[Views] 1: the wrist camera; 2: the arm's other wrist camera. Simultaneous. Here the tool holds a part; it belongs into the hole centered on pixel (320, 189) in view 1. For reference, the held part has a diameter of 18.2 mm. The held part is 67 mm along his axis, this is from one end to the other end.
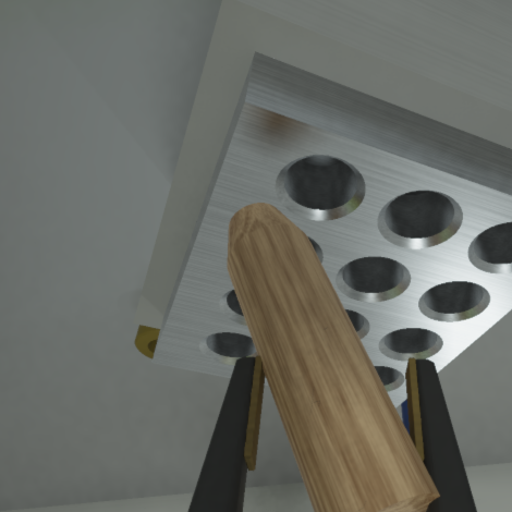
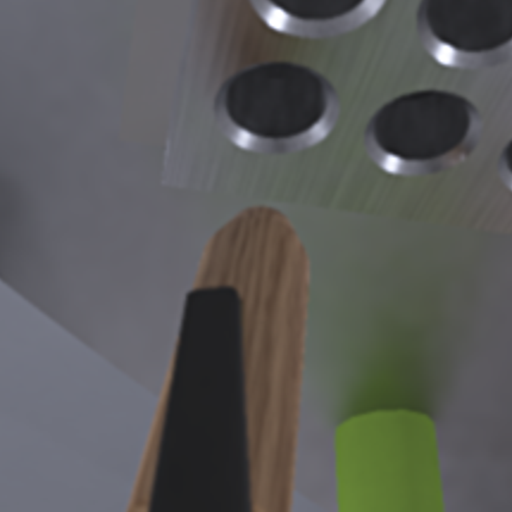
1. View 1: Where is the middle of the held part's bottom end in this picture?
[254, 223]

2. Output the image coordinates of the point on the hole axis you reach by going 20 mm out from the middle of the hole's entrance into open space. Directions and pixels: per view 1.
[317, 250]

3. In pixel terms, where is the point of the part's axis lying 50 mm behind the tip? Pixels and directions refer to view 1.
[341, 421]

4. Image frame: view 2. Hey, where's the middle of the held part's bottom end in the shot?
[261, 235]

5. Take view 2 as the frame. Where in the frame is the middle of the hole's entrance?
[276, 110]

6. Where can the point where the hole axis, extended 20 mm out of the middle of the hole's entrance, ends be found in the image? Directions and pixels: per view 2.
[278, 195]

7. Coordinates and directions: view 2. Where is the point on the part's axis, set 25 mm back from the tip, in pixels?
[246, 317]

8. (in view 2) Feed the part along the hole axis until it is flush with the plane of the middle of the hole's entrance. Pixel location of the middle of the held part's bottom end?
[260, 166]

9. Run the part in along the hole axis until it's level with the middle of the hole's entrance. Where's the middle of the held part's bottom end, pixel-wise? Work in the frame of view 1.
[262, 172]

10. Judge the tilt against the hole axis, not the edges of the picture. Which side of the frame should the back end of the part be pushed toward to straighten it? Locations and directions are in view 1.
Left

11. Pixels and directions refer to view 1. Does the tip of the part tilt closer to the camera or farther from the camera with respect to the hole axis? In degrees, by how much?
farther, 5 deg

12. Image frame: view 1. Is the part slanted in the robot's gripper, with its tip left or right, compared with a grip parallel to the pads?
left

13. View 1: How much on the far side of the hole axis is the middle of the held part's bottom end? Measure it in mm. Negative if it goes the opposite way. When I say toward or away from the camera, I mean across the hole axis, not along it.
-3.6

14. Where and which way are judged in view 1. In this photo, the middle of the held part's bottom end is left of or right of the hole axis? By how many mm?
left, 14.5 mm

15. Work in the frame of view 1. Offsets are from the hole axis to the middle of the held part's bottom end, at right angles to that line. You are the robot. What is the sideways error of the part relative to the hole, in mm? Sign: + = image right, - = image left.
-14.5 mm

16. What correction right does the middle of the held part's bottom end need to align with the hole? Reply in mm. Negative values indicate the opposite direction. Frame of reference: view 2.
3.1

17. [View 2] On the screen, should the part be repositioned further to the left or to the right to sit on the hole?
It should be repositioned further to the right.
